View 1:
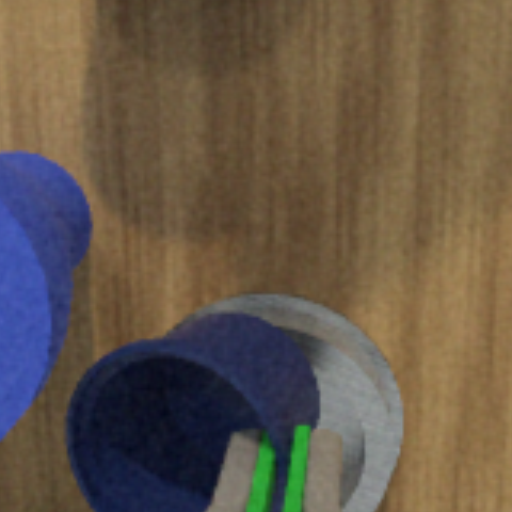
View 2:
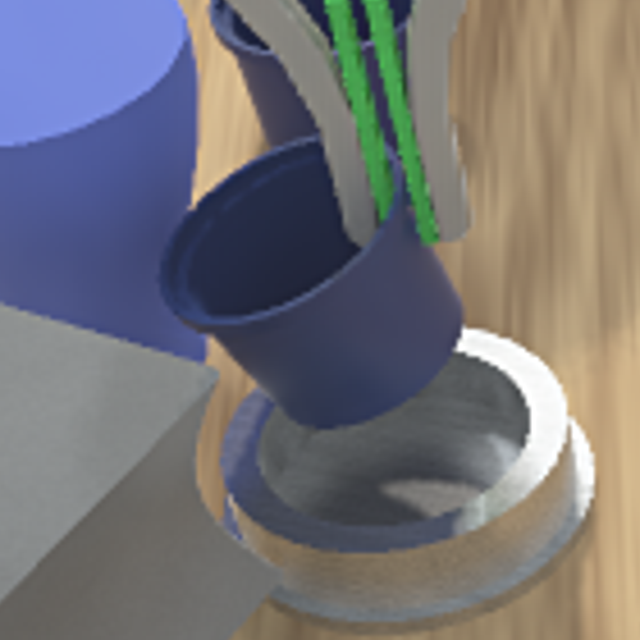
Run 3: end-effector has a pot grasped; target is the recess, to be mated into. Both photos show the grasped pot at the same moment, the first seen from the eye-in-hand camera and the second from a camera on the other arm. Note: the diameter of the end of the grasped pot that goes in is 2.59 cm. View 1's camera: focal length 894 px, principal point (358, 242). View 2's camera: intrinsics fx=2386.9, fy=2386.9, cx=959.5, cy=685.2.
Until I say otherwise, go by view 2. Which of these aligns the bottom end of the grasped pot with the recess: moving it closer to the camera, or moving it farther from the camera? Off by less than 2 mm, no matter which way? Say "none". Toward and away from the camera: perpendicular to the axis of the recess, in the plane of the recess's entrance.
closer

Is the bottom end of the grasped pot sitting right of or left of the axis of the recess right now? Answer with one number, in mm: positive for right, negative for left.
-1

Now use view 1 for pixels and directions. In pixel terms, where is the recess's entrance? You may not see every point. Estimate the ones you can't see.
(261, 450)

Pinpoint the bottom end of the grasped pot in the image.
(239, 393)

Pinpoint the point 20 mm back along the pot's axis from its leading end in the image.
(175, 456)

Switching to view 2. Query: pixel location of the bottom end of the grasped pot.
(369, 350)

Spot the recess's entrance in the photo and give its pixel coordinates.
(394, 433)

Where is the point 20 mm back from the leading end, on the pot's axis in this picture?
(284, 231)

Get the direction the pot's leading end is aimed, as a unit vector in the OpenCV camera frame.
[0.31, 0.59, 0.75]

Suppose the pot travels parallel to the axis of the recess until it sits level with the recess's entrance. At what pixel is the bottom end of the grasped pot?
(375, 375)

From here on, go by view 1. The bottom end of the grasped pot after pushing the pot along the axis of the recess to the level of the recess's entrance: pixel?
(242, 382)
